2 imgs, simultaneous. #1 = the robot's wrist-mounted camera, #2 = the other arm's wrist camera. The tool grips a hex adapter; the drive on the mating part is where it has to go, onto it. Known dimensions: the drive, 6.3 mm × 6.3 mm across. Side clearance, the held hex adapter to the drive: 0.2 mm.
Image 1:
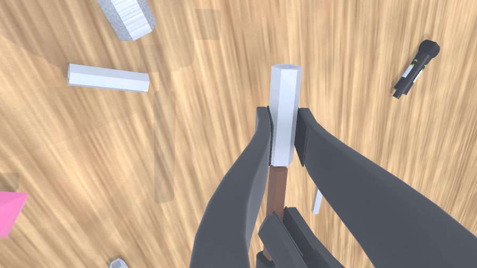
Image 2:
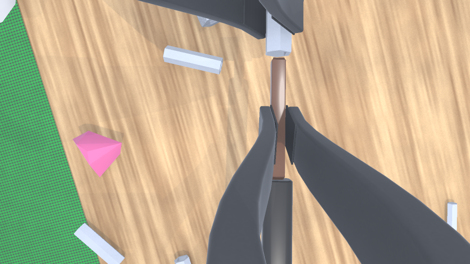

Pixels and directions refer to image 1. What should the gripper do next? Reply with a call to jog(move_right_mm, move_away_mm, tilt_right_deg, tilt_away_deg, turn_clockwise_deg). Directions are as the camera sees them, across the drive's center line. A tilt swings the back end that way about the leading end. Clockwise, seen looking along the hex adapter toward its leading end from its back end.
jog(0.0, 0.0, 0, 0, 0)
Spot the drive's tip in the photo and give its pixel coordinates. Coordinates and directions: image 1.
(278, 165)
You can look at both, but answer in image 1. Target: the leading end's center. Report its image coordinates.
(279, 161)
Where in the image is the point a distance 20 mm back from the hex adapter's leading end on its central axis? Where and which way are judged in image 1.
(282, 120)
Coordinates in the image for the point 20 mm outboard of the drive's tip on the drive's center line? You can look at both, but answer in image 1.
(282, 125)
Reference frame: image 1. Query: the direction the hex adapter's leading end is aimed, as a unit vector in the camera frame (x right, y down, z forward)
[-0.03, 0.92, 0.39]
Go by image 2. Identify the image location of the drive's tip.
(278, 58)
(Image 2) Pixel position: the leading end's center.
(278, 53)
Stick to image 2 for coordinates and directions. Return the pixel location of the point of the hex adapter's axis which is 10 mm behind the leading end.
(278, 32)
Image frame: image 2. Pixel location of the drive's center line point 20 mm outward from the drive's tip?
(278, 15)
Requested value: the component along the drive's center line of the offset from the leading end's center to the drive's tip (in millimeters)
2.2
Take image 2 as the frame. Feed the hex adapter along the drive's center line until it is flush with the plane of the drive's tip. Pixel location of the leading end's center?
(278, 58)
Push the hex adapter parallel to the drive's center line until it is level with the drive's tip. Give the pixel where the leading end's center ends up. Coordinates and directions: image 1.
(278, 165)
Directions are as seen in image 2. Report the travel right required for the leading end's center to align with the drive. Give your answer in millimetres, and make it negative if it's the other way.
0.0
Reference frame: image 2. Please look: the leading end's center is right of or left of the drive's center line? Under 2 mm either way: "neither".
neither
